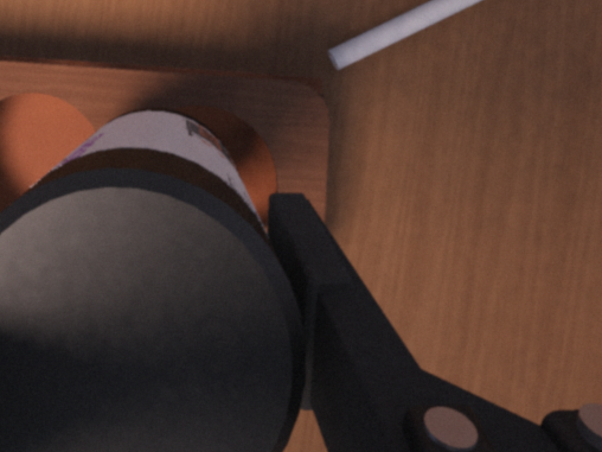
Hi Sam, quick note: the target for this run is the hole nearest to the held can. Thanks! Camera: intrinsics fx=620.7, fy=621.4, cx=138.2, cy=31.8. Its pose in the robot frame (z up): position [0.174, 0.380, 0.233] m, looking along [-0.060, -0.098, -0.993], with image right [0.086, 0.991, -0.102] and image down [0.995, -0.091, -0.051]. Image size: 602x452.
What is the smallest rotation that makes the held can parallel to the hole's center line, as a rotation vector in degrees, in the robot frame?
[2, -1, 0]
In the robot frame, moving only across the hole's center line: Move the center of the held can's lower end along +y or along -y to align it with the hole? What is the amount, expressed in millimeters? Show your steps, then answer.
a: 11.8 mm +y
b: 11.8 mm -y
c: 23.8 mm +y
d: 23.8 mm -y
Move right ≈ 11.9 mm, along [0.09, 1.00, 0.00]
Move down in the image ≈ 1.4 mm, along [1.00, -0.09, 0.00]
y: 11.9 × 1.0 + 1.4 × -0.09 = 11.8 mm
=> a
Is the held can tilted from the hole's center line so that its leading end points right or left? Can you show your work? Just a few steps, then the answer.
Leading end at (155, 188)
50 mm back along its center line: (144, 240)
If it were straight, that would be at (136, 237)
The difference has a component of 7.5 px right
At about 4.98 px/mm, that's 7.5 / 4.98 = 1.5 mm
Its back end leans asin(1.5 / 50) = 2° that way, so its leading end points left
=> Left
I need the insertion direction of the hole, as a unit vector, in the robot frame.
[0.00, 0.00, -1.00]
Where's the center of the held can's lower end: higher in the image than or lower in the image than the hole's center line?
Higher
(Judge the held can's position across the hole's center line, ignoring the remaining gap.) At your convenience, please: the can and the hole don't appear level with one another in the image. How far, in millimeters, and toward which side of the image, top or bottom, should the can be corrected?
Toward the bottom, 1.4 mm
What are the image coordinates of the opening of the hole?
(198, 183)
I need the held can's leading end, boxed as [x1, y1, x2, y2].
[82, 113, 229, 263]
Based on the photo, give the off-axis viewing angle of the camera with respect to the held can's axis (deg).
12 degrees
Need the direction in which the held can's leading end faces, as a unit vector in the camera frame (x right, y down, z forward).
[0.07, 0.04, 1.00]
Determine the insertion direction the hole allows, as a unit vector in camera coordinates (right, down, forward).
[0.10, 0.05, 0.99]
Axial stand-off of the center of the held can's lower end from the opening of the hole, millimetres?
Hard to tell when looking along the axis: roughly 11 to 31 mm. A side view would help.
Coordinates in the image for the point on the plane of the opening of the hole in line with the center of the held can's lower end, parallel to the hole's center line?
(159, 178)
